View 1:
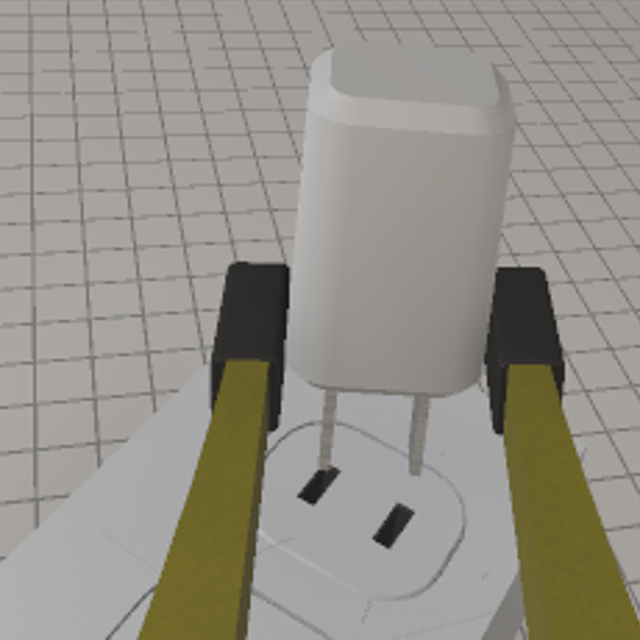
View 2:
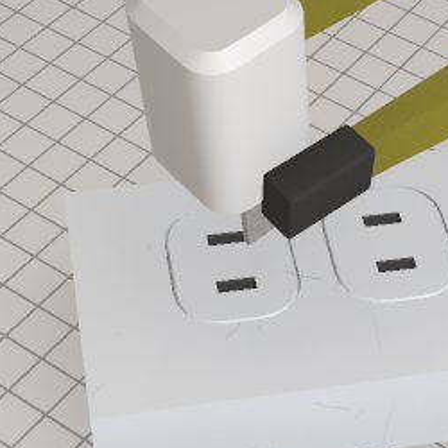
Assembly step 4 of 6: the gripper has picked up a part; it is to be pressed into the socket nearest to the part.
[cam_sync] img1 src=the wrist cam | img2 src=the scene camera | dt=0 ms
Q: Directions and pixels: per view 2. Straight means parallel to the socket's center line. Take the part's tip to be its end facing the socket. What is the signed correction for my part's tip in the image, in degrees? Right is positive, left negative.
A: -4°

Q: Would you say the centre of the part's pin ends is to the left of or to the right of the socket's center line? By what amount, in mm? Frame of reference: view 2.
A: Right, 1.5 mm

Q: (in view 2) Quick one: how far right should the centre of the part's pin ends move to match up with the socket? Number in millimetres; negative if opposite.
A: -1.5

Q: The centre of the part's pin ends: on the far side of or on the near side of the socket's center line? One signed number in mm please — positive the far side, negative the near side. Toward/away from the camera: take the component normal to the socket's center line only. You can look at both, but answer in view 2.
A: 1.8

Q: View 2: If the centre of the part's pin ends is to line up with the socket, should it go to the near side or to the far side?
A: Near side

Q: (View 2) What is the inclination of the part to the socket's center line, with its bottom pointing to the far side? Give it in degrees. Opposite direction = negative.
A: 6

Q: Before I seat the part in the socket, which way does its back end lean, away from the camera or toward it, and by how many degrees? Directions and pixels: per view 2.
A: Toward the camera, by 6 degrees.

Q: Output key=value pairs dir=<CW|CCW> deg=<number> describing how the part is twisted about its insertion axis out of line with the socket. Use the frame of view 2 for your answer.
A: dir=CCW deg=29

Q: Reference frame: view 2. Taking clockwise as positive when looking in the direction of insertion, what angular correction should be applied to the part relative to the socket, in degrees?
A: 29°
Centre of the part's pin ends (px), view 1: (369, 459)
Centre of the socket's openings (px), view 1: (356, 504)
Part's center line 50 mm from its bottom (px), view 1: (406, 136)
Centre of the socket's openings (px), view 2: (231, 261)
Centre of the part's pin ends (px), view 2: (238, 216)
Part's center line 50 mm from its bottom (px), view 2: (216, 36)
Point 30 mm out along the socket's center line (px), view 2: (230, 153)
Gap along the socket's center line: 11.1 mm
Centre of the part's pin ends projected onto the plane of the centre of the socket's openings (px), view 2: (238, 254)
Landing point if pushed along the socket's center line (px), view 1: (359, 517)
